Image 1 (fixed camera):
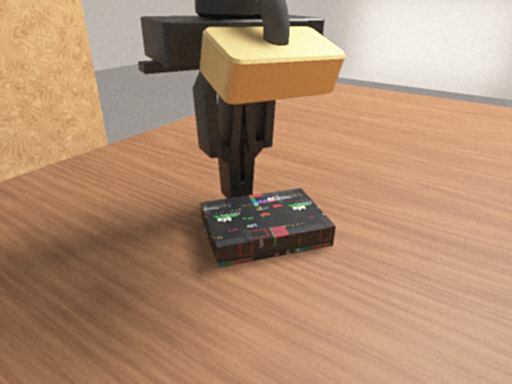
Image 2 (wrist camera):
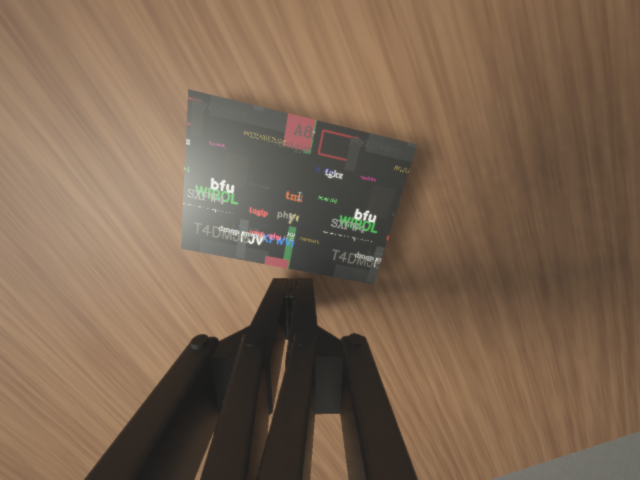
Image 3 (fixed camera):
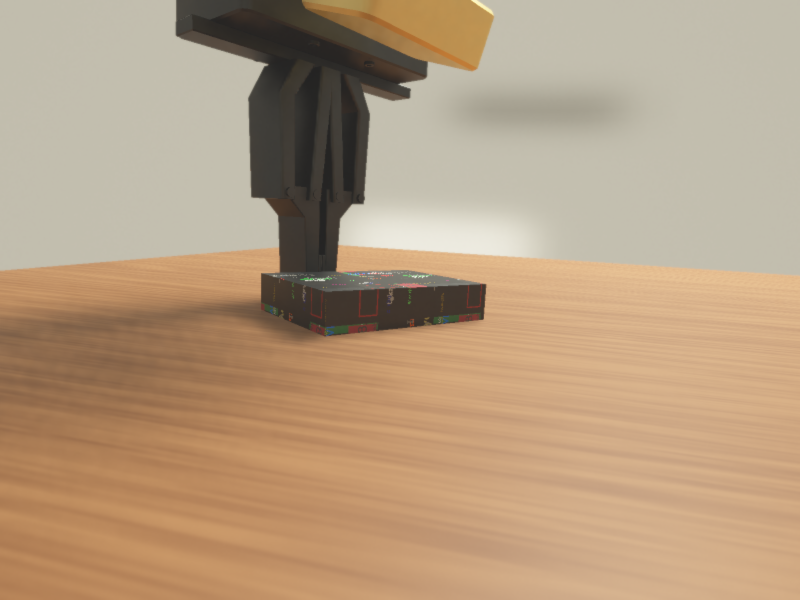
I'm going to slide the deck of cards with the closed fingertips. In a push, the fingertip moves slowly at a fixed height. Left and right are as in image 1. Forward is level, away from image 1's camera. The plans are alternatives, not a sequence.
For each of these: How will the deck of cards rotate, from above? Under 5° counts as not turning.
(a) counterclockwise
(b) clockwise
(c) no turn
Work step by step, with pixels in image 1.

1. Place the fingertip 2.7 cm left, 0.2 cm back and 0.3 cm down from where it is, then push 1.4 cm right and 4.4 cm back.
Center of mass: (264, 223)
Path: (203, 199) to (215, 229)
Looking along the push, its line passes 3.4 cm right of the center of mass.
Pushing on the right turns it counterclockwise.
Answer: a

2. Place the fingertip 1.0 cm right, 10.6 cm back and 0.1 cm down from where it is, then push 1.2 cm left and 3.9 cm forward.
Center of mass: (264, 223)
Path: (244, 285) to (227, 244)
Looking along the push, its line passes 3.1 cm left of the center of mass.
Pushing on the left turns it clockwise.
Answer: b

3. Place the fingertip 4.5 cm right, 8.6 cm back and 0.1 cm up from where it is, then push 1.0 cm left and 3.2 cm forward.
Center of mass: (264, 223)
Path: (301, 260) to (282, 231)
Looking along the push, its line passes 0.9 cm right of the center of mass.
Pushing on the right turns it counterclockwise.
Answer: a

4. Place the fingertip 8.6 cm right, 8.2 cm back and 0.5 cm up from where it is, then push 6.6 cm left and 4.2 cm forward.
Center of mass: (264, 223)
Path: (366, 253) to (260, 216)
Looking along the push, its line passes 0.2 cm right of the center of mass.
The fingertip meets that side 40° from head-on, so it slides along it, and the force ends up right of the center of mass.
That turns it counterclockwise.
Answer: a

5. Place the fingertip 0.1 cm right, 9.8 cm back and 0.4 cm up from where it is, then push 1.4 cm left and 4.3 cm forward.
Center of mass: (264, 223)
Path: (231, 269) to (214, 228)
Looking along the push, its line passes 3.6 cm left of the center of mass.
Pushing on the left turns it clockwise.
Answer: b

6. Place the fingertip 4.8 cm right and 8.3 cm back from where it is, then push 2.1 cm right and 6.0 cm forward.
Center of mass: (264, 223)
Path: (306, 260) to (323, 211)
Looking along the push, its line passes 3.7 cm right of the center of mass.
Pushing on the right turns it counterclockwise.
Answer: a

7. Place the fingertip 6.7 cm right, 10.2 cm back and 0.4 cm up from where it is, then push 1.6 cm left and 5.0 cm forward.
Center of mass: (264, 223)
Path: (344, 274) to (307, 227)
Looking along the push, its line passes 2.6 cm right of the center of mass.
Pushing on the right turns it counterclockwise.
Answer: a

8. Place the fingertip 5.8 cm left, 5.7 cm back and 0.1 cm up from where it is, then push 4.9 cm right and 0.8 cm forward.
Center of mass: (264, 223)
Path: (149, 233) to (221, 226)
Looking along the push, its line passes 0.1 cm left of the center of mass.
That leaves almost no lever to turn it.
Answer: c
